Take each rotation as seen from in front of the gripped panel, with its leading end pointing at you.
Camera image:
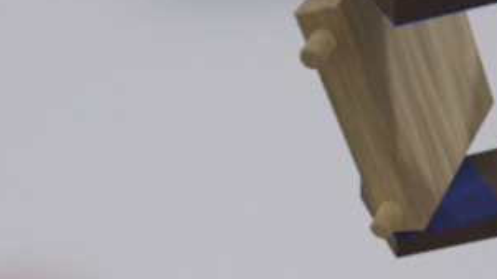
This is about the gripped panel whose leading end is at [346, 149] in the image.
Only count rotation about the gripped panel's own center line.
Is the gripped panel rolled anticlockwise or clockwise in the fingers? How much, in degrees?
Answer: anticlockwise, 19 deg
